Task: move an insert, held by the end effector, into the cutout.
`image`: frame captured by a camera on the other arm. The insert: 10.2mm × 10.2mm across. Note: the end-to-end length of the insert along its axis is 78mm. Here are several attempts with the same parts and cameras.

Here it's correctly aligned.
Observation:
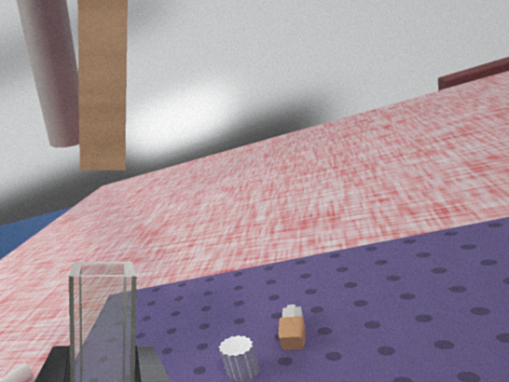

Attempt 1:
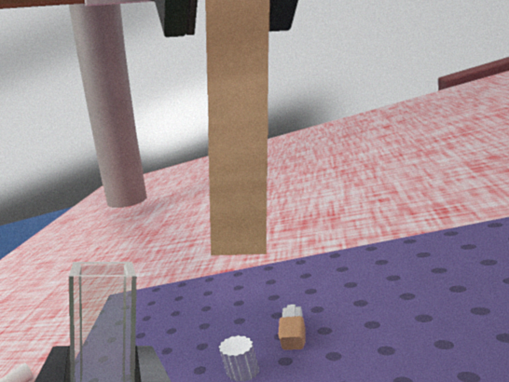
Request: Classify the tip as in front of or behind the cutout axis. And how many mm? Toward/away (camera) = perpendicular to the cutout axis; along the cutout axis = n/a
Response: in front, 12.3 mm
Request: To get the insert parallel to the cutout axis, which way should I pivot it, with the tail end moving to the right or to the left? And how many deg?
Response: right, 4.8°
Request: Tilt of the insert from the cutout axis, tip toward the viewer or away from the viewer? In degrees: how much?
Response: away, 0.9°
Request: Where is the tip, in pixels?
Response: (236, 249)

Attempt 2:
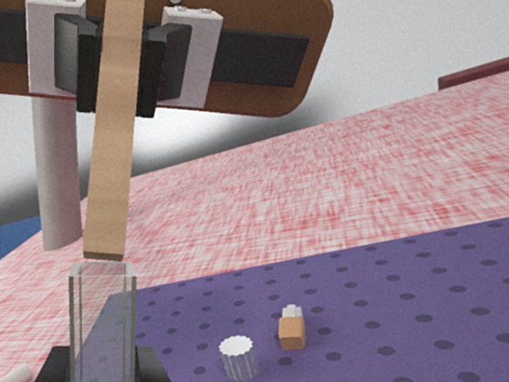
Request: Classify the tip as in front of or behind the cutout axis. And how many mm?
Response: behind, 2.8 mm
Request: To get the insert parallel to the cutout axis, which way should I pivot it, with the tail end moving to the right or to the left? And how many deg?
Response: left, 4.9°
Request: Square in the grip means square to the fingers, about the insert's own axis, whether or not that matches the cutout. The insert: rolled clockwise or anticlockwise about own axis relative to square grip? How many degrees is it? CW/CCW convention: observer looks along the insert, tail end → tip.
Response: 0.0°
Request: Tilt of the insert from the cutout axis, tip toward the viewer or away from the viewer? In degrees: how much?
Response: toward, 22.7°
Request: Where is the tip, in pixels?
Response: (103, 256)

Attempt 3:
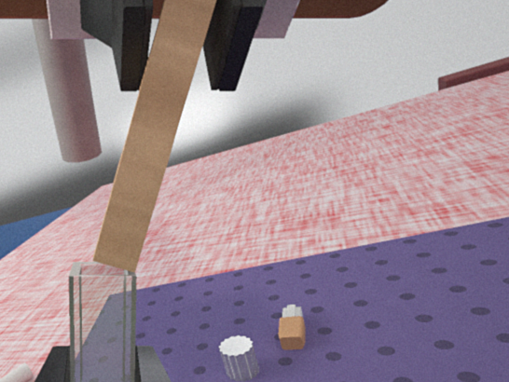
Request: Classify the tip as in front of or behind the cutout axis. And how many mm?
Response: in front, 1.9 mm
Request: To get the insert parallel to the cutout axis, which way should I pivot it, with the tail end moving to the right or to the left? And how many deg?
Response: left, 15.6°
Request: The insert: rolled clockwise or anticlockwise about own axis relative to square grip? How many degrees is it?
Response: anticlockwise, 0.5°
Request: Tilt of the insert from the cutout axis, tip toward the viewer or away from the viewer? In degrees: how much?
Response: toward, 3.9°
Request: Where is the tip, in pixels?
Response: (113, 263)

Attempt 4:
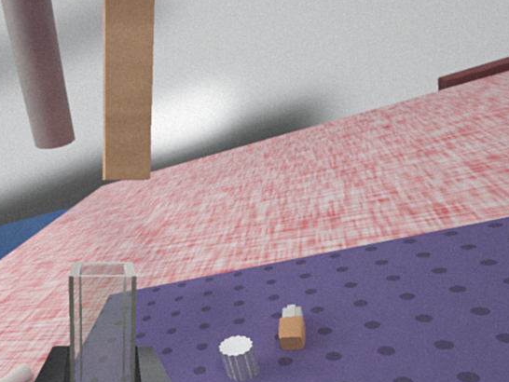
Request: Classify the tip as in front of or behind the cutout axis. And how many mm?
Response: behind, 0.5 mm
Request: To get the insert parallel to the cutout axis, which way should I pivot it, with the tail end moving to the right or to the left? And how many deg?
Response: right, 0.1°
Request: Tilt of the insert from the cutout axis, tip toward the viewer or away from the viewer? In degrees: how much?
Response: toward, 2.0°
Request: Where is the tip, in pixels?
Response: (125, 179)

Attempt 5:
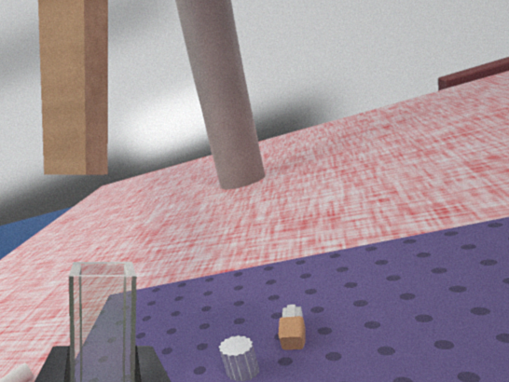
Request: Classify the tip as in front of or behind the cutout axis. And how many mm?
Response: in front, 7.1 mm
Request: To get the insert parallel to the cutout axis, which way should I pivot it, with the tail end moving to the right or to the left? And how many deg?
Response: 0.0°
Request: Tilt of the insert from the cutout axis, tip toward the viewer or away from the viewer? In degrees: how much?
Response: 0.0°
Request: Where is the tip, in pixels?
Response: (76, 174)

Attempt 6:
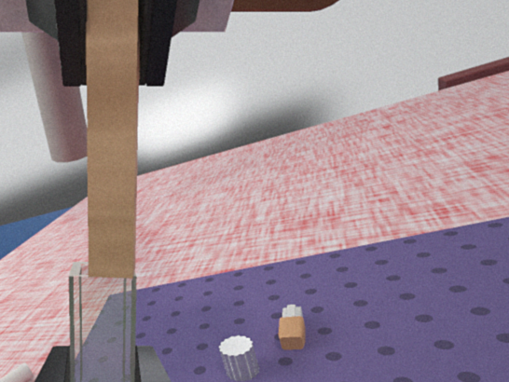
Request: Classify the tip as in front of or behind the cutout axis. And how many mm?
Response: in front, 4.1 mm
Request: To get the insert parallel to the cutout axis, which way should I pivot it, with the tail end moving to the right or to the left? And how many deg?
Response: 0.0°
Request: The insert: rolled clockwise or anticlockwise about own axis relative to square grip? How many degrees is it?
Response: clockwise, 7.6°
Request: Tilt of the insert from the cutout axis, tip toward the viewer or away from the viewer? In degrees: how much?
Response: 0.0°
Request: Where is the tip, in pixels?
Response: (112, 272)
